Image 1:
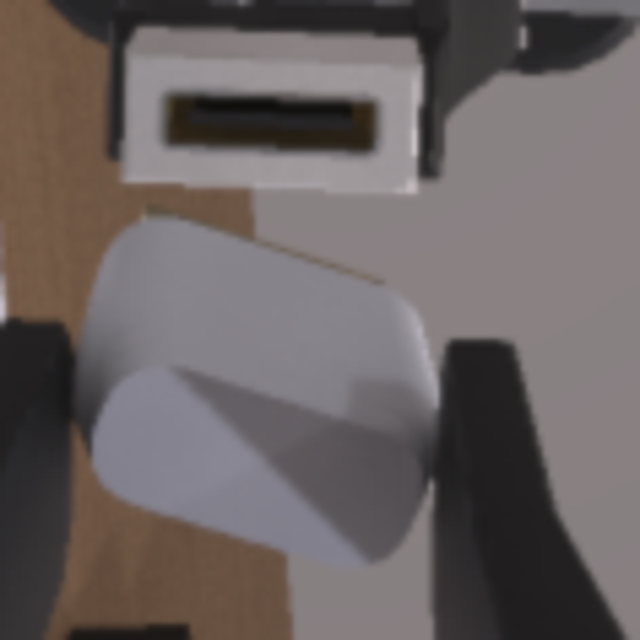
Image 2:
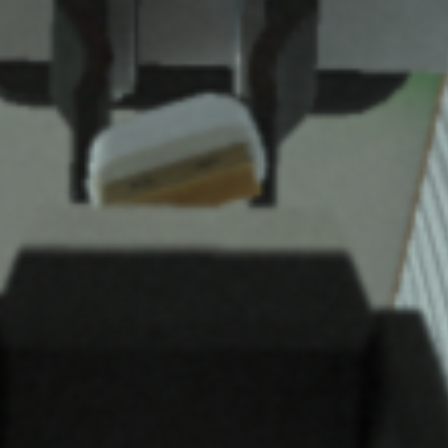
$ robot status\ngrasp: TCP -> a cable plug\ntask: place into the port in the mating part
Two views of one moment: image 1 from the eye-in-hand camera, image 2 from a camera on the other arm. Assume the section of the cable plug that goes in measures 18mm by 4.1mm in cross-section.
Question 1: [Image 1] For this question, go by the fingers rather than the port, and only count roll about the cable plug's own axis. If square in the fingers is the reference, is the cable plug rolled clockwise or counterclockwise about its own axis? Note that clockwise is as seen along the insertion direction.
clockwise
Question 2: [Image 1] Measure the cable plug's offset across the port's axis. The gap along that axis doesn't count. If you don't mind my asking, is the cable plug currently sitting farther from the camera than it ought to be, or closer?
farther
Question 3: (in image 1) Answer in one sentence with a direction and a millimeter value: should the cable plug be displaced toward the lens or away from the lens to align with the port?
It should be displaced 2.8 mm toward the lens.
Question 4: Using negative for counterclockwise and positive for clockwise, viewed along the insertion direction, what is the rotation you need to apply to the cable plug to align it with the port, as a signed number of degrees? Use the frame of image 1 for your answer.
-18°
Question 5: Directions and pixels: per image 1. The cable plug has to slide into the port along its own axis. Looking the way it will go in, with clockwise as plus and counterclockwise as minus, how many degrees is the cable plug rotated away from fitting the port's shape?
+18°
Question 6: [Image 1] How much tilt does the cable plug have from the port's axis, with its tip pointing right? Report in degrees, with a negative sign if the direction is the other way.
-3
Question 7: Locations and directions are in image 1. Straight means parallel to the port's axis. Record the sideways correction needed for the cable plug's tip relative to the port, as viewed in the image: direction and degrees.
Right, 3°
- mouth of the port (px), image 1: [270, 123]
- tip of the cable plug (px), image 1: [258, 266]
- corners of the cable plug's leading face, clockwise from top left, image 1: [147, 200], [386, 280], [366, 330], [128, 252]
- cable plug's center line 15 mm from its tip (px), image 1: [258, 361]
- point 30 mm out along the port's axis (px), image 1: [255, 249]
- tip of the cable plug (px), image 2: [181, 201]
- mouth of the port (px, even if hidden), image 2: [183, 270]
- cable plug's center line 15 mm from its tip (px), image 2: [175, 161]
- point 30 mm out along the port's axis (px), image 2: [182, 166]
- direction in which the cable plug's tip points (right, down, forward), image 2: [0.10, 0.16, -0.98]
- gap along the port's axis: 26.0 mm
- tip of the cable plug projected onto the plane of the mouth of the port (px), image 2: [181, 300]
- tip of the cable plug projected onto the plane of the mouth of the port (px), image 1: [270, 154]
